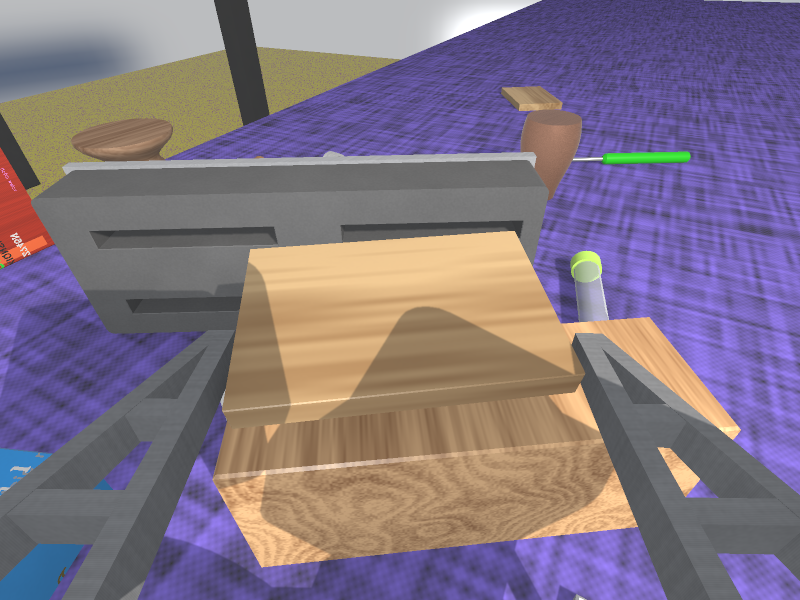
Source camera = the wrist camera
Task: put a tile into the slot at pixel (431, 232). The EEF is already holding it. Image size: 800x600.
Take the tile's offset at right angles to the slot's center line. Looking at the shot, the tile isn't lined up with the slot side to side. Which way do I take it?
Right
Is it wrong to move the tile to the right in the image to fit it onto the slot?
No
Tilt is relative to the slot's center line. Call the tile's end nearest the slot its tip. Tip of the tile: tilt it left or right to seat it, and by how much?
Right by 5°
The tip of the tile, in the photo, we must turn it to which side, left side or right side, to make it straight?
right
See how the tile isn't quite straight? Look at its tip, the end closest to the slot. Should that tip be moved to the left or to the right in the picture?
Right
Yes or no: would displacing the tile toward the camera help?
No
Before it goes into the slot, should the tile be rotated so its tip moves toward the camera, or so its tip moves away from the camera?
It should be rotated so its tip moves away from the camera.
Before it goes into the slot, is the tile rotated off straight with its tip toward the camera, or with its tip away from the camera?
It's rotated with its tip toward the camera.
